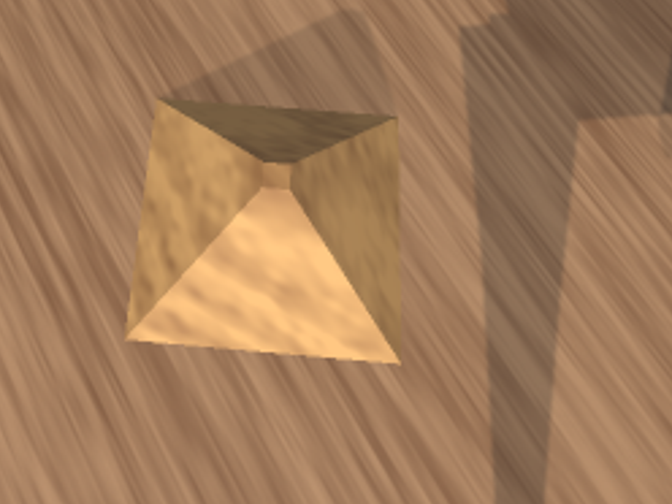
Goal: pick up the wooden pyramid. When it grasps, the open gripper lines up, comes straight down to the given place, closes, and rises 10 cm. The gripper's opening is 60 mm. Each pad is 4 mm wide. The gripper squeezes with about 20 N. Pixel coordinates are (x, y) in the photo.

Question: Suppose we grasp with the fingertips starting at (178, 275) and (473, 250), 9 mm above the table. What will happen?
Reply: A finger hits the wooden pyramid on the way in.
